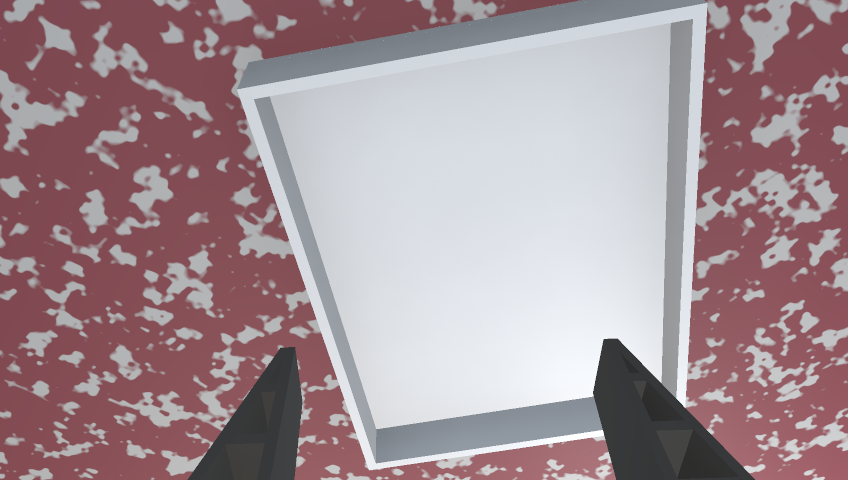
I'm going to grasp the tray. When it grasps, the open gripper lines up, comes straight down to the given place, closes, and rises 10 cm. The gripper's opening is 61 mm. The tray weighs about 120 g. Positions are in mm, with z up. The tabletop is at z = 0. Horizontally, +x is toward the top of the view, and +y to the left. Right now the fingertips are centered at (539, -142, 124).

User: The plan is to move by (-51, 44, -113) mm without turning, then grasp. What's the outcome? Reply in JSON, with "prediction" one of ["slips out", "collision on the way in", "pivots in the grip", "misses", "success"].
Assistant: {"prediction": "success"}
